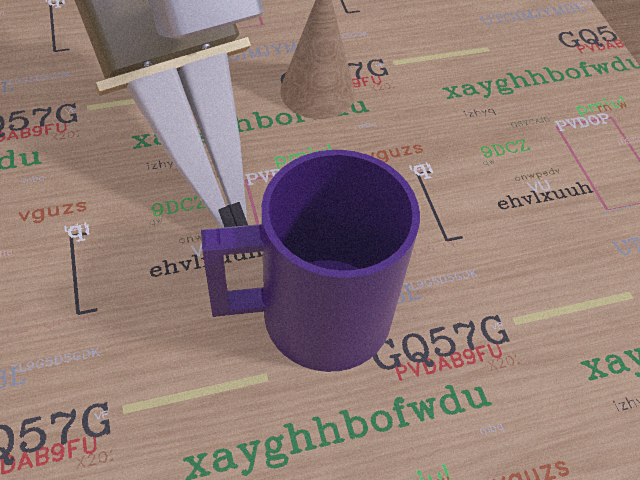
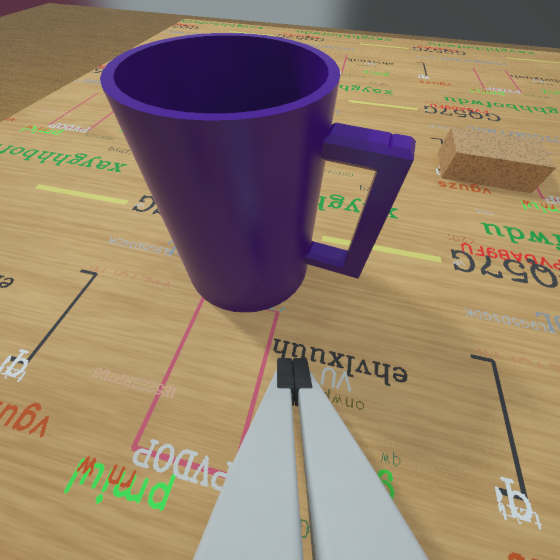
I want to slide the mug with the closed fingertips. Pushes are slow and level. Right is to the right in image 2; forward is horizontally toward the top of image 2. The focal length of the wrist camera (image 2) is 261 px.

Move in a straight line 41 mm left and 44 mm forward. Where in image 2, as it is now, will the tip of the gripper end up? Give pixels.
(215, 284)

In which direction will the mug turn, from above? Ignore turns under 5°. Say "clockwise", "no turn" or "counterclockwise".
clockwise
